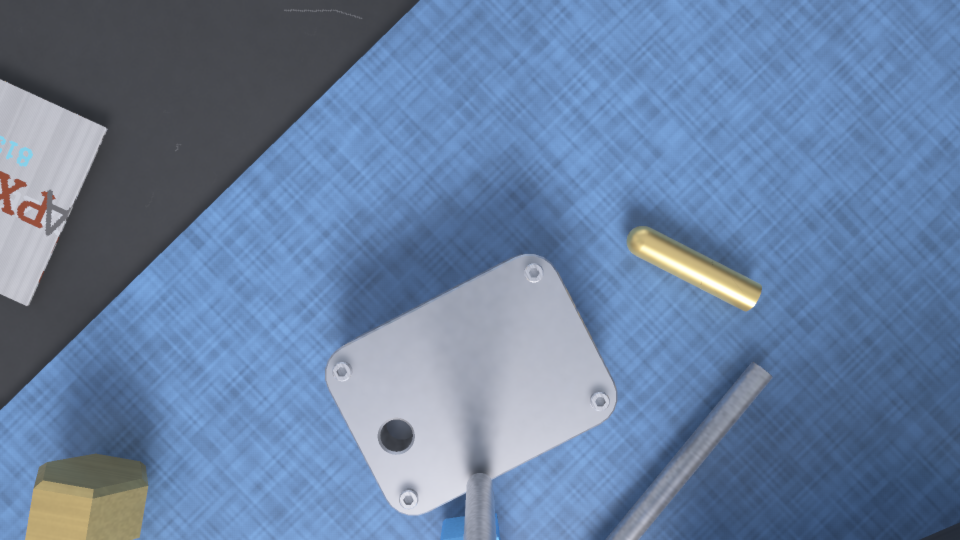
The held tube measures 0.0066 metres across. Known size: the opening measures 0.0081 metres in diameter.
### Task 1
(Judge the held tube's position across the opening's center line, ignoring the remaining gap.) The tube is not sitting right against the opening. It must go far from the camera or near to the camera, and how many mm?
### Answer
Near to the camera, by 7 mm.
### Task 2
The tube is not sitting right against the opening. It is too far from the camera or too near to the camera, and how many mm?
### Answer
Too far from the camera, by 7 mm.
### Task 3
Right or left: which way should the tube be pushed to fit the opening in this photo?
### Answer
It should be pushed to the left.
